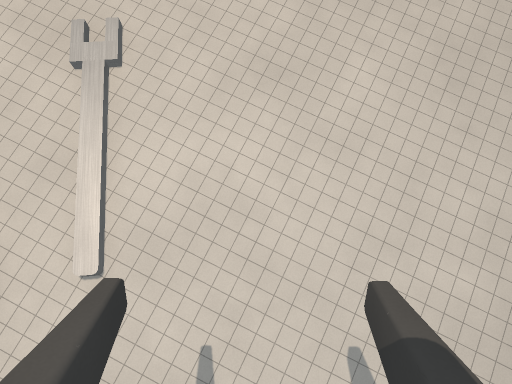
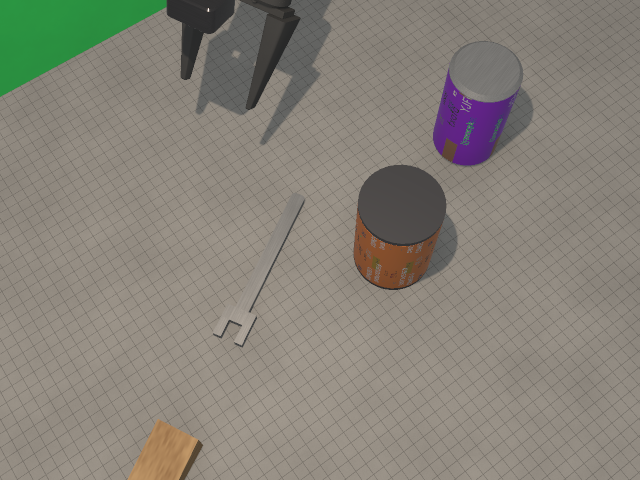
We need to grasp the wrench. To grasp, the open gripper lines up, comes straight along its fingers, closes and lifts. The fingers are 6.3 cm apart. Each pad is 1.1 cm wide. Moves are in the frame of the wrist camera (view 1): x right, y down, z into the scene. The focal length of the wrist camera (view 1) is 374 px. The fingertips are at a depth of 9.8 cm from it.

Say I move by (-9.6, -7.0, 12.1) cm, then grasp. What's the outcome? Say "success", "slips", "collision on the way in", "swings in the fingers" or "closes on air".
slips

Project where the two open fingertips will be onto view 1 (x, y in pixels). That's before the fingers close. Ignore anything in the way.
(32, 117) and (141, 119)
